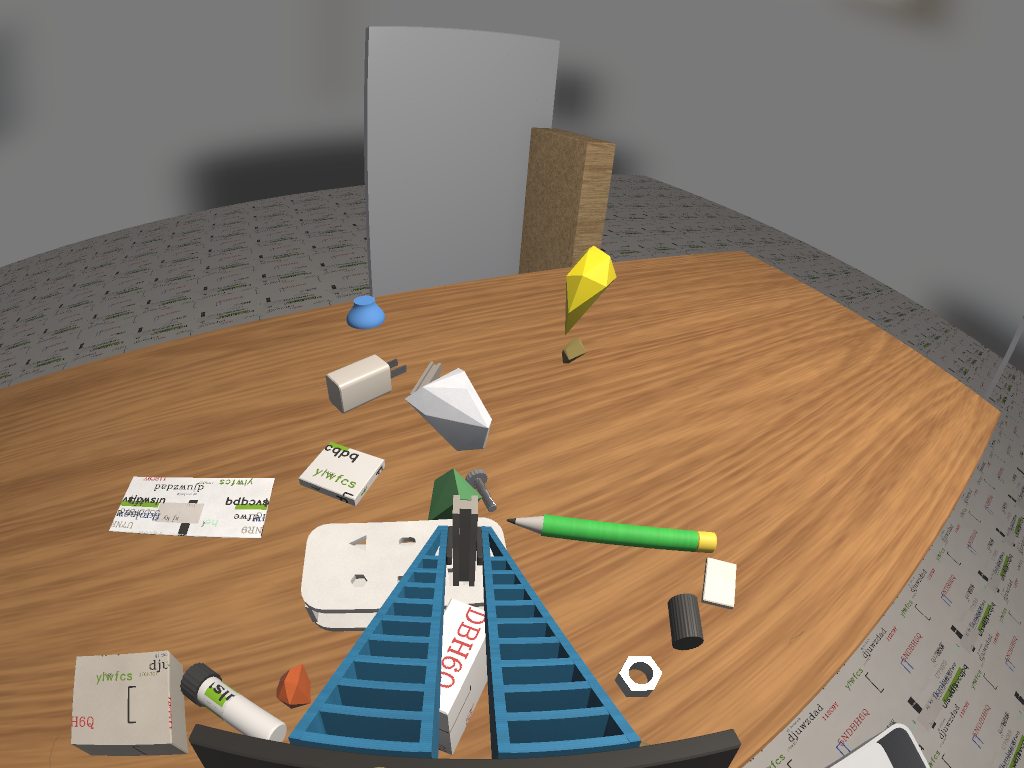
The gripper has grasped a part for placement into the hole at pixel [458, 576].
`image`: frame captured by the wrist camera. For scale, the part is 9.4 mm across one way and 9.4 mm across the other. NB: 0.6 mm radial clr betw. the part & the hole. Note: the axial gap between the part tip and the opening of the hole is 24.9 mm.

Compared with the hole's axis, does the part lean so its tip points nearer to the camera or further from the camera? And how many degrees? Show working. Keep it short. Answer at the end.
If it were straight, the part would be seen about 33° from end-on
It's seen about 33° from end-on
Its top leans 33 - 33 = 0°
Final answer: 0 degrees

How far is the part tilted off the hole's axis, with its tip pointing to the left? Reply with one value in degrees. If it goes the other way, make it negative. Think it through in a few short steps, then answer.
Tip at [463, 577]
50 mm back along its center line: [465, 504]
If it were straight, that would be at [464, 505]
The difference has a component of 0.8 px to the right
At about 2.67 px/mm, that's 0.8 / 2.67 = 0.3 mm
Its top leans asin(0.3 / 50) = 0° that way
Final answer: 0

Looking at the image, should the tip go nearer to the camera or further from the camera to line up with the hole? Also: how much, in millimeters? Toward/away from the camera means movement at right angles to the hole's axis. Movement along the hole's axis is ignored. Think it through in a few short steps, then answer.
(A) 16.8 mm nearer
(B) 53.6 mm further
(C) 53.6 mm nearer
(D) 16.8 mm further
Tip at [463, 577], hole at [458, 576]
Gap along the axis ≈ 24.9 mm
Pushed straight in, it lands at [463, 604]
Its miss has a component of 28.3 px nearer to the camera
Scale that way ≈ 1.68 px/mm
Offset = 28.3 / 1.68 = 16.8 mm
Final answer: D
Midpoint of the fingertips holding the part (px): [464, 530]
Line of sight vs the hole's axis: 33 degrees
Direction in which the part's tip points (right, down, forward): [-0.08, 0.82, 0.56]
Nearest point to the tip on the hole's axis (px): [458, 547]
